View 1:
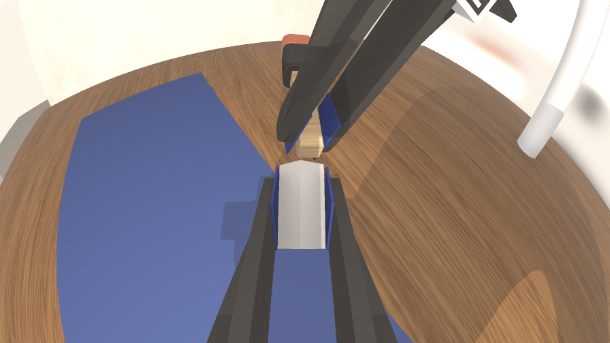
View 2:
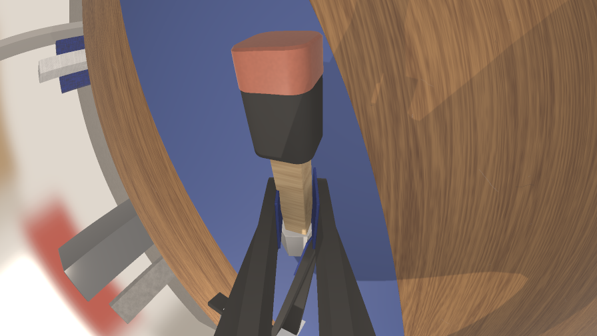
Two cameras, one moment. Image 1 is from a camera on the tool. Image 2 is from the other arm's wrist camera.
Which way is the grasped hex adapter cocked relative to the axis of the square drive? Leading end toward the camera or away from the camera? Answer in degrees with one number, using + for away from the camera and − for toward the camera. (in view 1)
-4
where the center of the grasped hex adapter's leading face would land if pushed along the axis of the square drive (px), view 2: (296, 213)
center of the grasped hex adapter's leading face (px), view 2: (296, 219)
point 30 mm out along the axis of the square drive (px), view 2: (302, 251)
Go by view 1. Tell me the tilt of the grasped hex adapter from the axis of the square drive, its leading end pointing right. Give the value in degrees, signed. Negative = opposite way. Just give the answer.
6
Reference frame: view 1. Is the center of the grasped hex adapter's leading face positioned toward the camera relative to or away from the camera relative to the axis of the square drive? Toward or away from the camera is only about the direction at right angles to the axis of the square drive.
away
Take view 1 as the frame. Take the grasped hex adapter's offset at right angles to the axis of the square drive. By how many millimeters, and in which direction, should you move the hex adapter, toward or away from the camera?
3.6 mm toward the camera
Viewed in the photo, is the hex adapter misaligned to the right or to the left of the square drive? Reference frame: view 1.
Left
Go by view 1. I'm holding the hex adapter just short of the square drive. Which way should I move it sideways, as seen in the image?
Right.
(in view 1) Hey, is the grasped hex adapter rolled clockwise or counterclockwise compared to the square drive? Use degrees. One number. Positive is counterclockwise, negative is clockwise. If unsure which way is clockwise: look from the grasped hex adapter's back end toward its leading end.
-17
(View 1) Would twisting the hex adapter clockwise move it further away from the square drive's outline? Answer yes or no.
Yes
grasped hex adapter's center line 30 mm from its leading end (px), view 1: (302, 244)
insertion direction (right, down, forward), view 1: [-0.10, -0.91, 0.40]
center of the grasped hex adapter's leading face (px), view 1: (302, 168)
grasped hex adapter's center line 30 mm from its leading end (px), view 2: (297, 241)
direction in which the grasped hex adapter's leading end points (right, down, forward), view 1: [0.00, -0.94, 0.33]
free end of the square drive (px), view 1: (310, 151)
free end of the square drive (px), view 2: (299, 222)
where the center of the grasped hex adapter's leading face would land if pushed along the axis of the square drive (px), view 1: (301, 157)
